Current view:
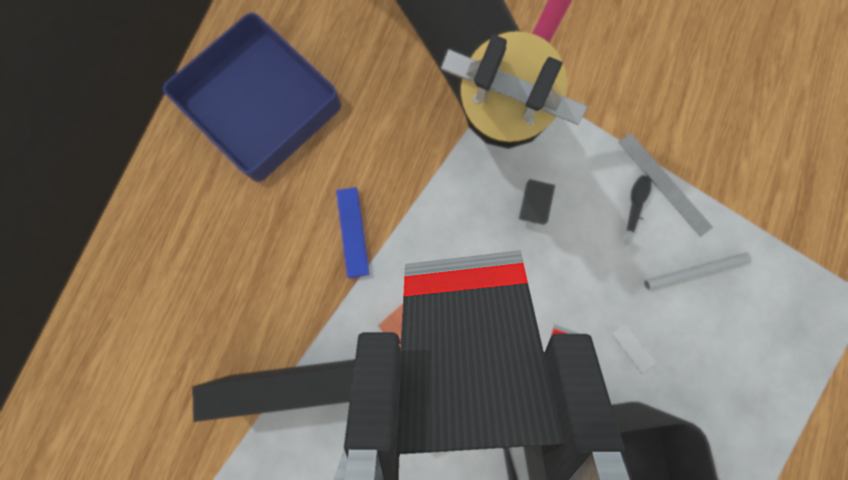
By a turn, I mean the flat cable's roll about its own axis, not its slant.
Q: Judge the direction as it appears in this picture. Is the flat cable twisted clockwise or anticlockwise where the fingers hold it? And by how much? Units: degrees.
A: 10° anticlockwise
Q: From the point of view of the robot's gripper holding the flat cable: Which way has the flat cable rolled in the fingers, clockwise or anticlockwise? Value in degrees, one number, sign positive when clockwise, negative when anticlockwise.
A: -10
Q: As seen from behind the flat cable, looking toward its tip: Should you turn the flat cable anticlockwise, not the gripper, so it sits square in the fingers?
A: no
